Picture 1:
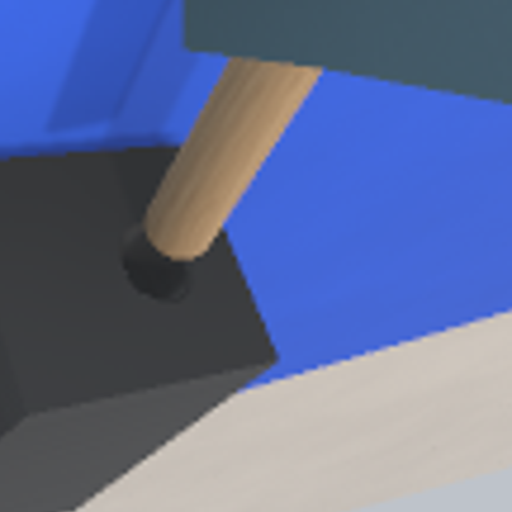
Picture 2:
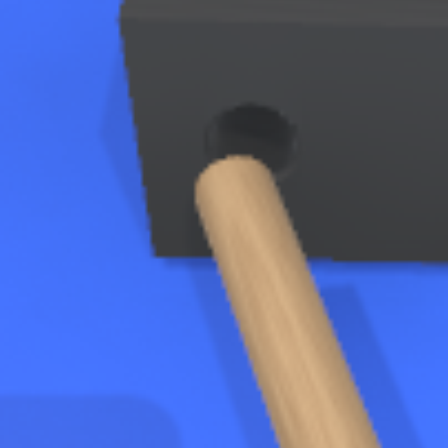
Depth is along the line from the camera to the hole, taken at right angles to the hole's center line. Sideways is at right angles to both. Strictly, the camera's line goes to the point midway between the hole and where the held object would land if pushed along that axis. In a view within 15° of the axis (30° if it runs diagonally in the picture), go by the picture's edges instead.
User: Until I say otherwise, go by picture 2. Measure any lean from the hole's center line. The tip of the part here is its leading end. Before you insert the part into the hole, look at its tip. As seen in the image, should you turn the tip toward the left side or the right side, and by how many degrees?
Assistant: The right side, 18 degrees
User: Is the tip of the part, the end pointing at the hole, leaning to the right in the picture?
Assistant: No
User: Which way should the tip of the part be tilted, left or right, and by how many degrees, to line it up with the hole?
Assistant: Right, 18 degrees
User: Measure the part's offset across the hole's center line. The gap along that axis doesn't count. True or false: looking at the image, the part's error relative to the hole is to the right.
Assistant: False
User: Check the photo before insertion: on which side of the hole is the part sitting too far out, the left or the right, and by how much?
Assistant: The left, 2 mm
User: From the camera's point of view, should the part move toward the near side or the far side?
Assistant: Toward the near side.
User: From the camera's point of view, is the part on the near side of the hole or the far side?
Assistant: The far side.
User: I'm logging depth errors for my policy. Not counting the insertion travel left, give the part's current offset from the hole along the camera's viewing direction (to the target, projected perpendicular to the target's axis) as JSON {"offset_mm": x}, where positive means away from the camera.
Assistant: {"offset_mm": 3}
